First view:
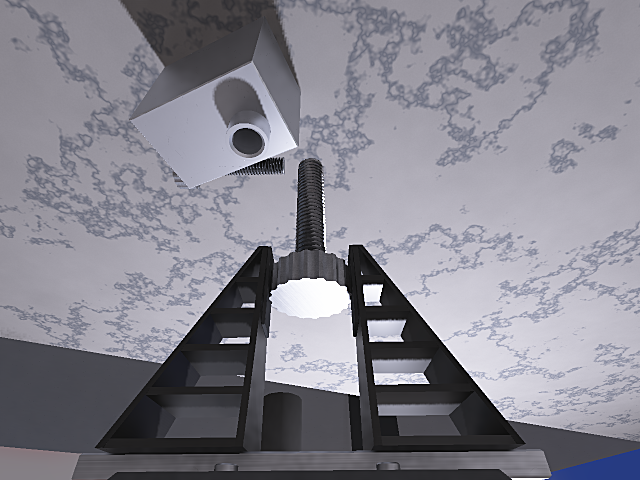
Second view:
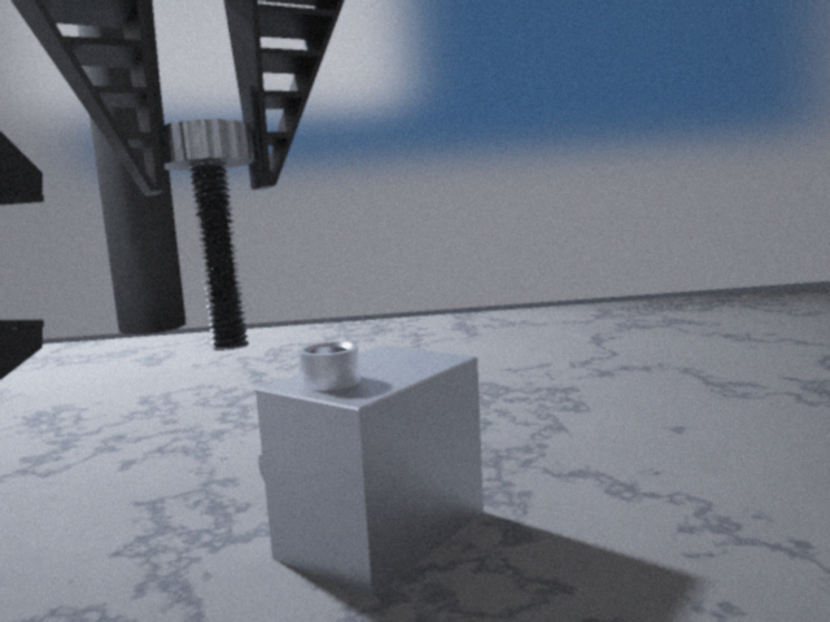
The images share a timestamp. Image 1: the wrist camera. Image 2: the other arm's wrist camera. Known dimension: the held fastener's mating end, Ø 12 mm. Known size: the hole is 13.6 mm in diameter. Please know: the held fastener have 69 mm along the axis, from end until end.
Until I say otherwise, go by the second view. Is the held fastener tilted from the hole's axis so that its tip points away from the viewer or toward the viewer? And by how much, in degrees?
5° toward
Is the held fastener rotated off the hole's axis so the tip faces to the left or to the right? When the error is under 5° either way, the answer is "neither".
neither
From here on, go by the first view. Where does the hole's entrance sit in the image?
[247, 143]
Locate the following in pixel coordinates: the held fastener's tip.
[310, 167]
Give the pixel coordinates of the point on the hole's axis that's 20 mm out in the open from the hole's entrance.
[241, 169]
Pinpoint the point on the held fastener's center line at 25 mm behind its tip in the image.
[310, 206]
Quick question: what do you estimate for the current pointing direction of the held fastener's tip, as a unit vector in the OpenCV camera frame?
[0.00, -0.78, 0.63]
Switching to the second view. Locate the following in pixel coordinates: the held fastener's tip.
[231, 347]
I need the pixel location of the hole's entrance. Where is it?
[328, 347]
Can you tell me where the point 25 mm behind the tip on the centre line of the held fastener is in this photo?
[221, 269]
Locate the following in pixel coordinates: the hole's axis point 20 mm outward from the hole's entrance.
[323, 287]
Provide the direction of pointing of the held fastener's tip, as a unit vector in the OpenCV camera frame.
[0.10, 0.99, 0.10]
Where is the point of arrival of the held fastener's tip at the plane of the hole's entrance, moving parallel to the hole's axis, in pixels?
[231, 356]
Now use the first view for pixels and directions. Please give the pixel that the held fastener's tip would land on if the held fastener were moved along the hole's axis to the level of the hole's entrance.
[310, 164]
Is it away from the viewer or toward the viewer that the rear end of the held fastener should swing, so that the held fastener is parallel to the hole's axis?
Toward
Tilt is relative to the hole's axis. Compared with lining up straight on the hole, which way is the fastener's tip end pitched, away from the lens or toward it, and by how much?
Toward the lens, 5°
